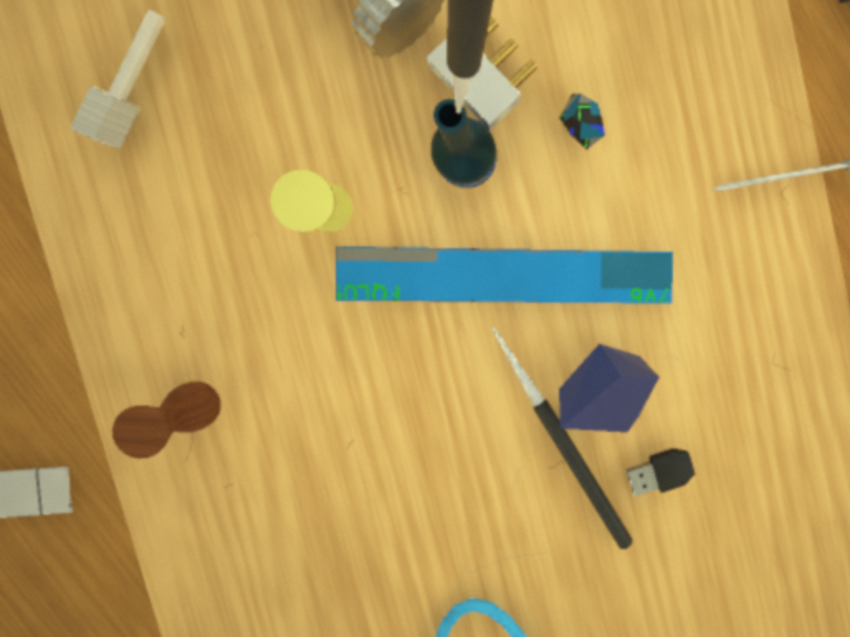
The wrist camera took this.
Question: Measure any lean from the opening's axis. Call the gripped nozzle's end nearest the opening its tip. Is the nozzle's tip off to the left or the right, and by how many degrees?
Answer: The left, 6°
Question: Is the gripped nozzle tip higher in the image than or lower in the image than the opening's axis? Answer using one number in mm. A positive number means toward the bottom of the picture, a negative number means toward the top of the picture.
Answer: 1
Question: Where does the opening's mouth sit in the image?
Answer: (449, 115)
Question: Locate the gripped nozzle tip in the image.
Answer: (458, 111)
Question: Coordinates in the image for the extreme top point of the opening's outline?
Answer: (449, 103)
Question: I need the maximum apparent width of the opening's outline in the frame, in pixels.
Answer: 25
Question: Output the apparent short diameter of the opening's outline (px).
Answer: 24
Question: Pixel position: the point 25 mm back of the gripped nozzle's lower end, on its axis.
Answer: (461, 84)
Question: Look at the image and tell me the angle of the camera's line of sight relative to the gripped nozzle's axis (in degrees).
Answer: 15
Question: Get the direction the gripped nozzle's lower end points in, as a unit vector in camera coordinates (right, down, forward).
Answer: [-0.18, -0.04, 0.98]
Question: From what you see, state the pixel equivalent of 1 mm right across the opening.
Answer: 3.3
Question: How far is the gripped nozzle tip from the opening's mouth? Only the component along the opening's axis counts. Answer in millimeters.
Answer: Can't tell exactly when looking along the axis: probably 0 to 15 mm. A look from the side would help.
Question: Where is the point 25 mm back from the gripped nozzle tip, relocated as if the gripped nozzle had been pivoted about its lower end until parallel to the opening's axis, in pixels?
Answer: (450, 85)
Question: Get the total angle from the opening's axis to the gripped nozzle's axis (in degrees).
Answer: 6
